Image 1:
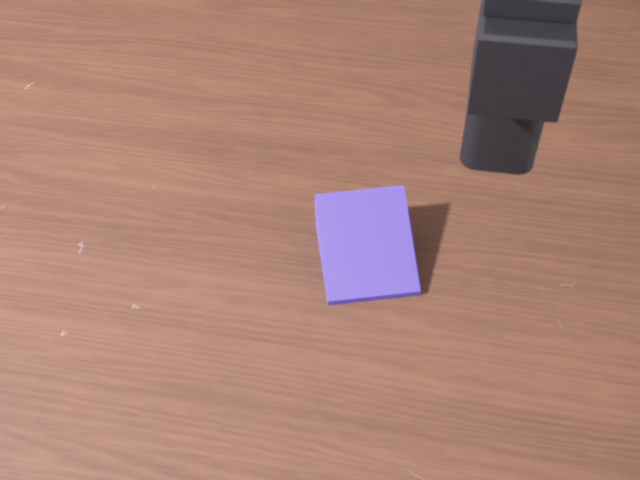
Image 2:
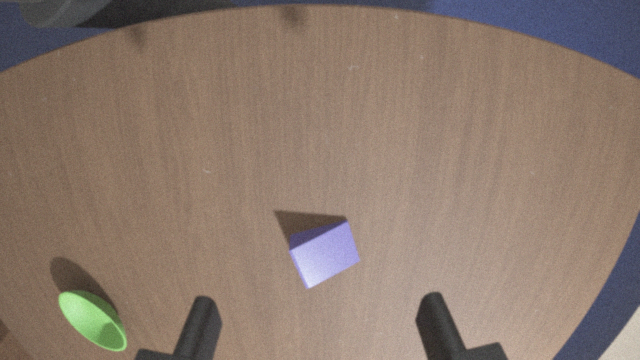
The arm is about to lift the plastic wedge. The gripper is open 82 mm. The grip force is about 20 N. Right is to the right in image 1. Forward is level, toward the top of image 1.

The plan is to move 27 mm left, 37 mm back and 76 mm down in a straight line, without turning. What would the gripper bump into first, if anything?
Nothing
